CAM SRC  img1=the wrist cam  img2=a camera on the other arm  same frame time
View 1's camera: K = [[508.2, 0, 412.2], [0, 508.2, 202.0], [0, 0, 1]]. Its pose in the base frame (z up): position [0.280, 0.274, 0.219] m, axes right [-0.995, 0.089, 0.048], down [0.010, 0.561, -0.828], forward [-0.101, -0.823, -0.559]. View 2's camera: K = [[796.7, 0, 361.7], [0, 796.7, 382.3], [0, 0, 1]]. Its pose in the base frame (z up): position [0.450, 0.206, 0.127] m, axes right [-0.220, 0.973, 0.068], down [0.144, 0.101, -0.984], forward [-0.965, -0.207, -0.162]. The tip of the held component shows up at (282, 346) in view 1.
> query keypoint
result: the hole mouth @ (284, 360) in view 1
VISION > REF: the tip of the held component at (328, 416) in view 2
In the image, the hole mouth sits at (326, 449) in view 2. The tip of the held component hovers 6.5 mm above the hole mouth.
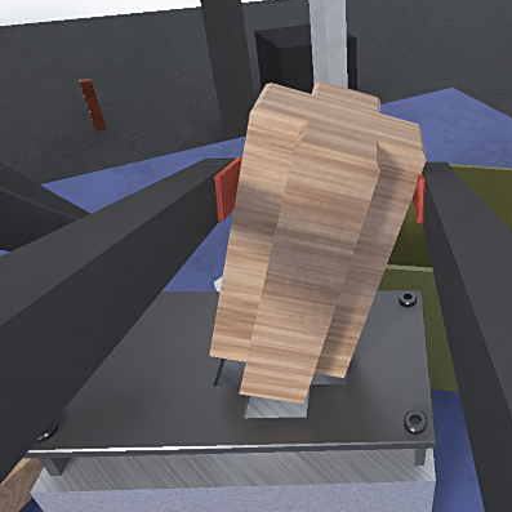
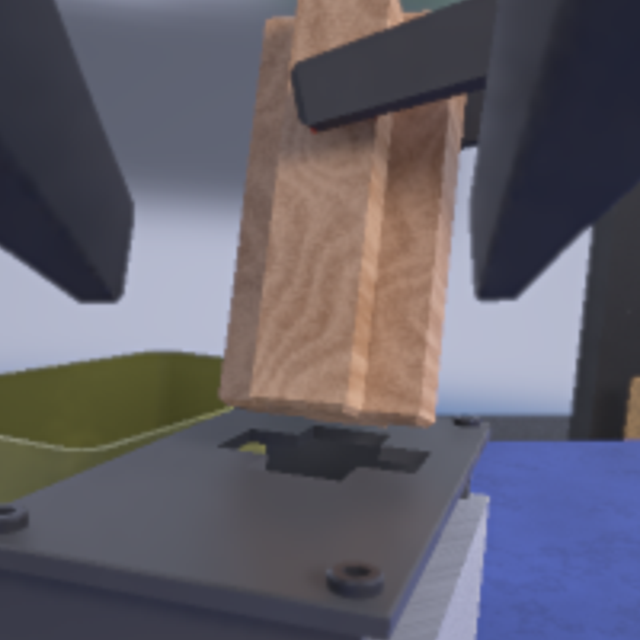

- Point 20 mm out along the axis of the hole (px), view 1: (278, 315)
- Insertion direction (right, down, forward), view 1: [-0.05, 0.83, 0.56]
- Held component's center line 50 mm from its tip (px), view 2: (355, 167)
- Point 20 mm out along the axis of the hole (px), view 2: (332, 347)
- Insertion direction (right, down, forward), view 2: [-0.07, 0.98, 0.16]
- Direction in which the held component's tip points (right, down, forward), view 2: [-0.10, 0.99, -0.10]
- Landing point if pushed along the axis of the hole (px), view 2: (326, 449)
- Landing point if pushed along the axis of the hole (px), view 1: (284, 360)
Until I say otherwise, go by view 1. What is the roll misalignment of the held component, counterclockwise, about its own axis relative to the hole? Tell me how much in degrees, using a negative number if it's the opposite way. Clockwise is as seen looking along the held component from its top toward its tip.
0
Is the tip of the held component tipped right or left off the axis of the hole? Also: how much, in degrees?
Left, 15°
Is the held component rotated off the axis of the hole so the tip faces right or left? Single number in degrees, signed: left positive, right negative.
15
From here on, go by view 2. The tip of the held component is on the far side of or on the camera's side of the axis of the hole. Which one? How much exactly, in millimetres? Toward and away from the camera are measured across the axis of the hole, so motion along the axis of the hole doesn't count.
0 mm
